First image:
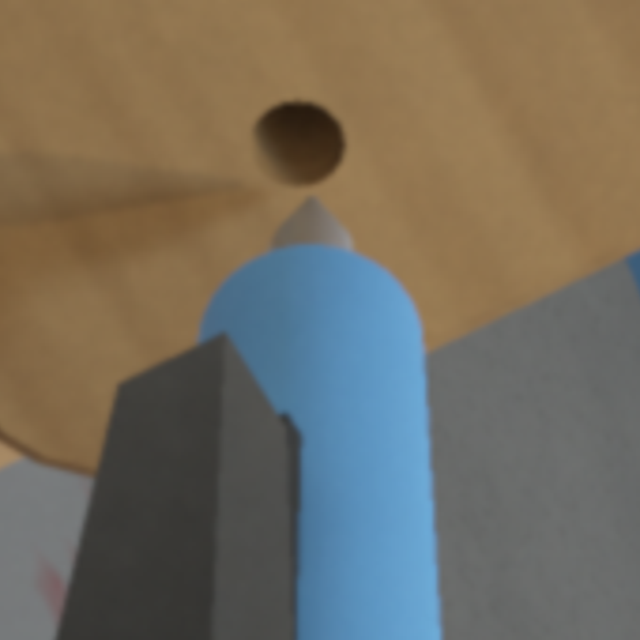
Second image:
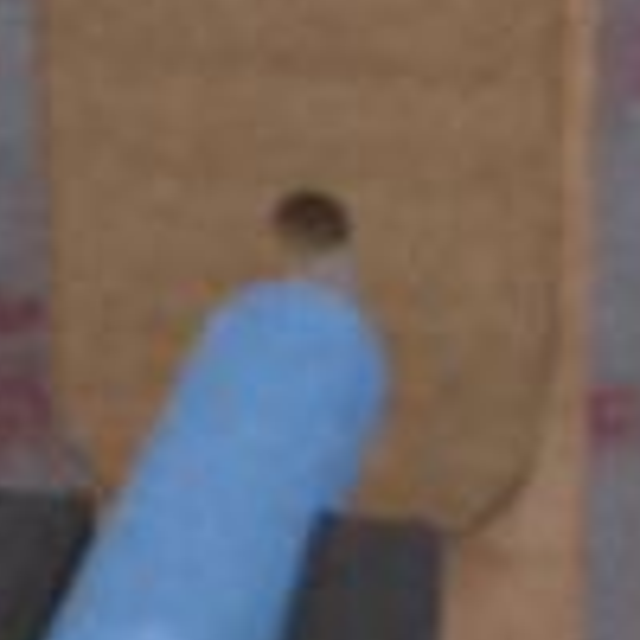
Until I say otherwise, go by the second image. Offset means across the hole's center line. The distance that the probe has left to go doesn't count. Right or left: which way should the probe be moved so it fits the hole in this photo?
left
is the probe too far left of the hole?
no
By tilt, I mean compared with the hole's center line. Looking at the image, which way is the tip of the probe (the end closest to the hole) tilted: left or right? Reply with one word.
right
